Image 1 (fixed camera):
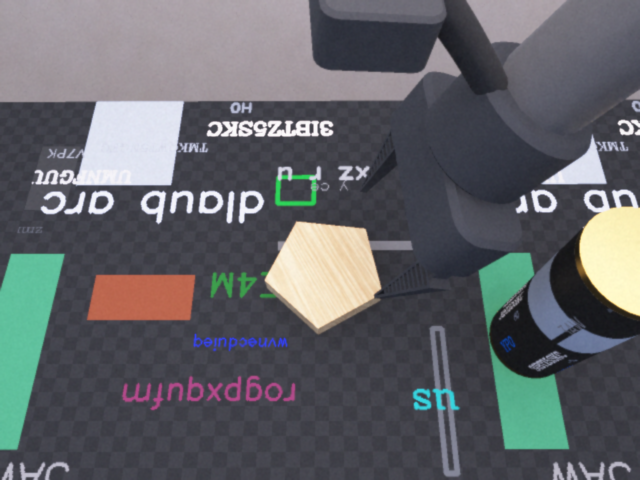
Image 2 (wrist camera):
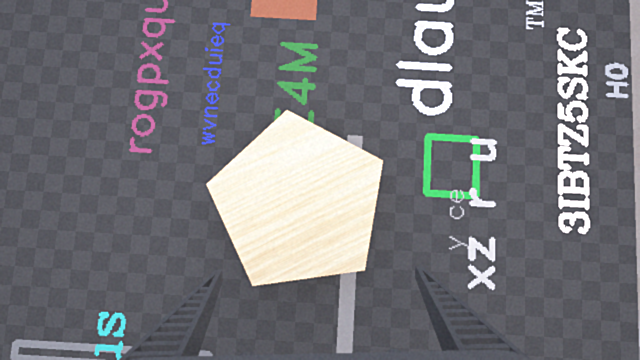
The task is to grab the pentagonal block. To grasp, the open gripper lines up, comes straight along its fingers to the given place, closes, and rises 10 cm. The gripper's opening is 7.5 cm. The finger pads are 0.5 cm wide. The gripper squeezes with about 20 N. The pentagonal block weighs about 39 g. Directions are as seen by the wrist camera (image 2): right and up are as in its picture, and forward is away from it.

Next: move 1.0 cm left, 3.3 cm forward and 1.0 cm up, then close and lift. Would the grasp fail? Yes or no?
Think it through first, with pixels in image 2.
Open fingertips: (216, 237) and (377, 234)
Their height above the table: 0.6 cm
Way in: clear.
The fingers overlap it by 1.1 cm from their tips.
Width at the pads: 6.3 cm
Once gripped, the pads press on it about 20° from head-on.
Weight: about 39 g
Center of mass: (299, 202)
The pads can hold that.
Answer: No
